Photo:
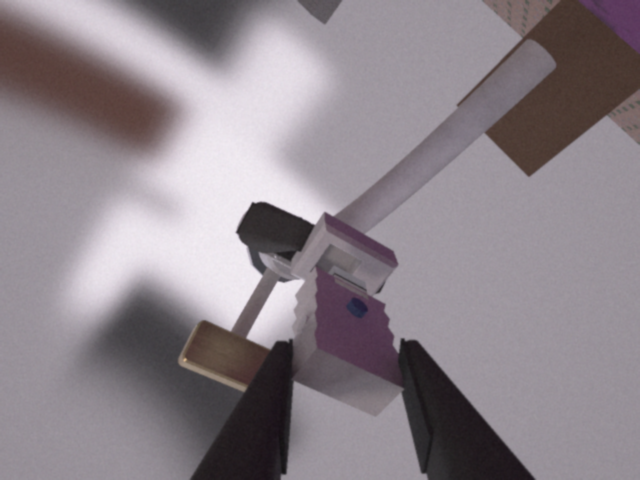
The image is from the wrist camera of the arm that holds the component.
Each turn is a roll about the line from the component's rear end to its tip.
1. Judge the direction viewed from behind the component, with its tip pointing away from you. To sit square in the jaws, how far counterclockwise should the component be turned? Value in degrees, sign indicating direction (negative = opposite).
32.0
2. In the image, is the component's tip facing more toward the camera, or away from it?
Away
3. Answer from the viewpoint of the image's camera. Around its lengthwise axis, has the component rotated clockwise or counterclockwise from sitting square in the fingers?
Clockwise
